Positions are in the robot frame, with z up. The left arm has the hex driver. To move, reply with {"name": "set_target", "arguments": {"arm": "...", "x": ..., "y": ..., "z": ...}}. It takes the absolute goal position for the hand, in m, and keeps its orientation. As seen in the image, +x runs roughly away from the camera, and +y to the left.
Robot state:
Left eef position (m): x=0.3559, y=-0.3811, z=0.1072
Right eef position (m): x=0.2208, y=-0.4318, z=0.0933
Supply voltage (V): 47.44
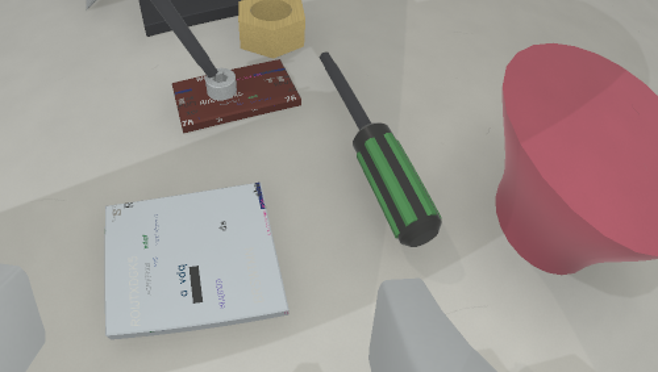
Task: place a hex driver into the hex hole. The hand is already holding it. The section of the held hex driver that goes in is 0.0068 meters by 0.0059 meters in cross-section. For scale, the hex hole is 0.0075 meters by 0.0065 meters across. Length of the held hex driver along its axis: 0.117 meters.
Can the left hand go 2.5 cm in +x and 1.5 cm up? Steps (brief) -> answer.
Now at x=0.3559, y=-0.3811, z=0.1072
Move by x=0.0250, y=0.0000, z=0.0150
x: 0.3559 + 0.0250 = 0.3809
y: -0.3811 + 0.0000 = -0.3811
z: 0.1072 + 0.0150 = 0.1222
=> {"name": "set_target", "arguments": {"arm": "left", "x": 0.3809, "y": -0.3811, "z": 0.1222}}
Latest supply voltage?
47.44 V
